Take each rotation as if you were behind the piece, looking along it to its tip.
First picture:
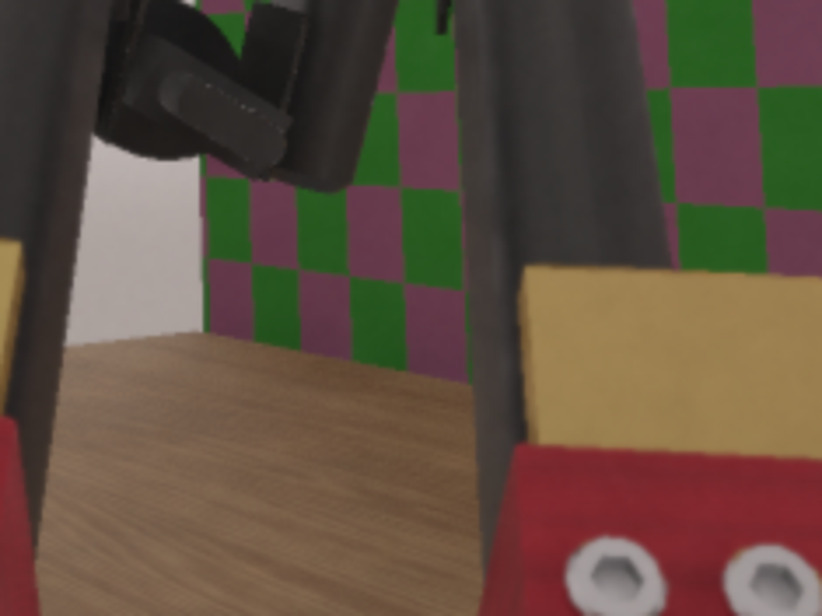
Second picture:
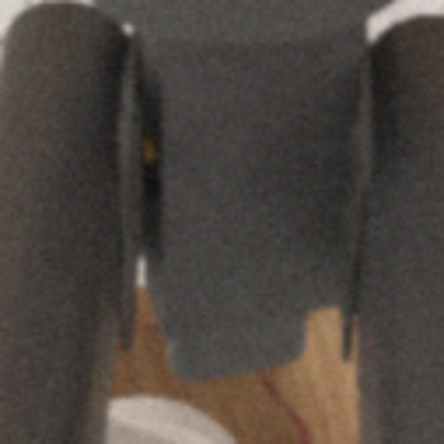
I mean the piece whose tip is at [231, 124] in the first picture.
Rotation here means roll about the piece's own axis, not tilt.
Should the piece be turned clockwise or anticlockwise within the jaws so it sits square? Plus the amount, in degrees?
Clockwise, 17°
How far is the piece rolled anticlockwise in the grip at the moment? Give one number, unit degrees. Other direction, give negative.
17
